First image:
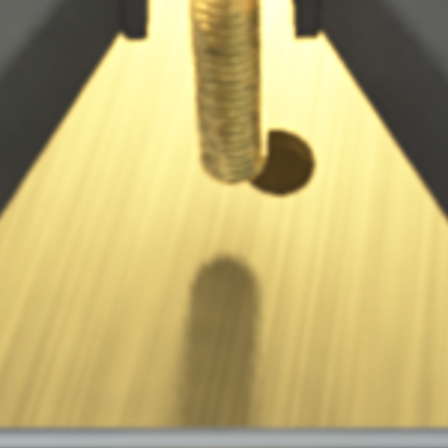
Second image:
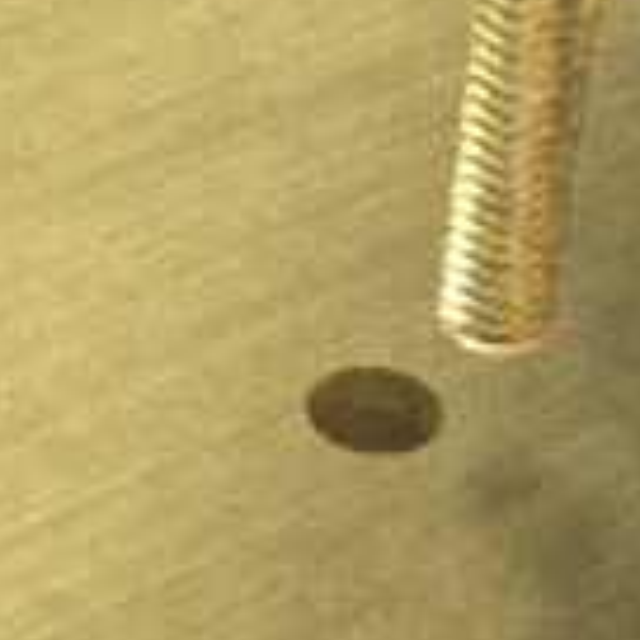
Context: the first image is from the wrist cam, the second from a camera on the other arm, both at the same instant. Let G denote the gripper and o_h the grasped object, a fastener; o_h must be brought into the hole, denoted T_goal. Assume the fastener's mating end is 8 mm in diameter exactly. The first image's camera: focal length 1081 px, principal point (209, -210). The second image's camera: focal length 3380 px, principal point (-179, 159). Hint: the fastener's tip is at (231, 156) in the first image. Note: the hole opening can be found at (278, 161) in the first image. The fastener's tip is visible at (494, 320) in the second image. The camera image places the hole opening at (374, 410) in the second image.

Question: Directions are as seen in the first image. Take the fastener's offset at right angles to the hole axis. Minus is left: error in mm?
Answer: -6 mm

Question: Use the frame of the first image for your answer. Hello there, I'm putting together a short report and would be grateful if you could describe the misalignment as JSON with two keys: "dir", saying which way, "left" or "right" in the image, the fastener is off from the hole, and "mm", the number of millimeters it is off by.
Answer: {"dir": "left", "mm": 6}

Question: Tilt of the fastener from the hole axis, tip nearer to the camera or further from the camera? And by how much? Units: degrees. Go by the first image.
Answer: Nearer, 1°

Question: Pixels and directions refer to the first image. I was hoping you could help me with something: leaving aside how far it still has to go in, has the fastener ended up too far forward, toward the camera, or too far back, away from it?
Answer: forward
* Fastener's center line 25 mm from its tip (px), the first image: (226, 16)
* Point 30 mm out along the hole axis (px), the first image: (283, 6)
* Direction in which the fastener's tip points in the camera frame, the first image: [0.03, 0.78, 0.62]
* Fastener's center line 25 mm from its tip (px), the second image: (536, 18)
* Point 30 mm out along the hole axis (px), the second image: (413, 53)
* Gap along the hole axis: 9 mm
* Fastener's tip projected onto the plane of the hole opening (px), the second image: (481, 416)
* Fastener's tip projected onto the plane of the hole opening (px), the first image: (232, 195)

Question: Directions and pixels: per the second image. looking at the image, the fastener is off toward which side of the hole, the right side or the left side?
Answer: the right side

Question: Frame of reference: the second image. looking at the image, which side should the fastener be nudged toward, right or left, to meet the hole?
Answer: left
